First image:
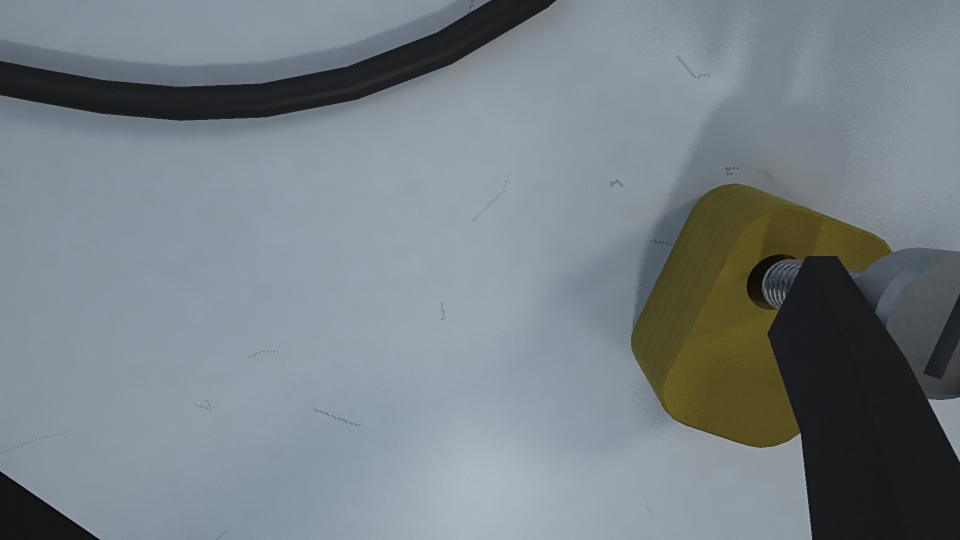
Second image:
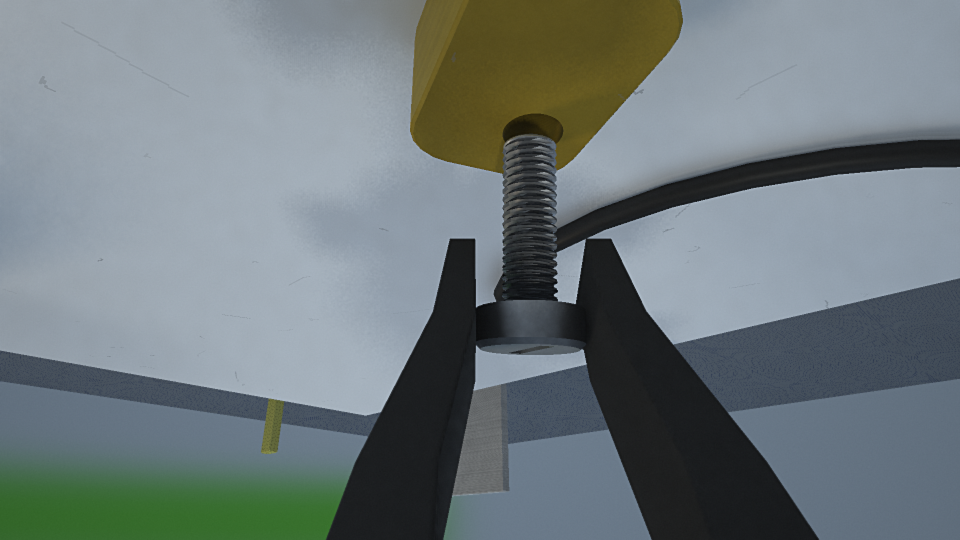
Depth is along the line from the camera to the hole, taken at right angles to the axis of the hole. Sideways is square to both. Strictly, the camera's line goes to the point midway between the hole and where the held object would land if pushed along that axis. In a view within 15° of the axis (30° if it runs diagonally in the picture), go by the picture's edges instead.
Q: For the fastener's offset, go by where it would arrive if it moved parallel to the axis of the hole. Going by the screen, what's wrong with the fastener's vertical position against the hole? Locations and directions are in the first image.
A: It's high
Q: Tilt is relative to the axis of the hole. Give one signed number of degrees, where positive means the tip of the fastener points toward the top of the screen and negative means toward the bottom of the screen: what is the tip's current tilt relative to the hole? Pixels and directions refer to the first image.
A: -10
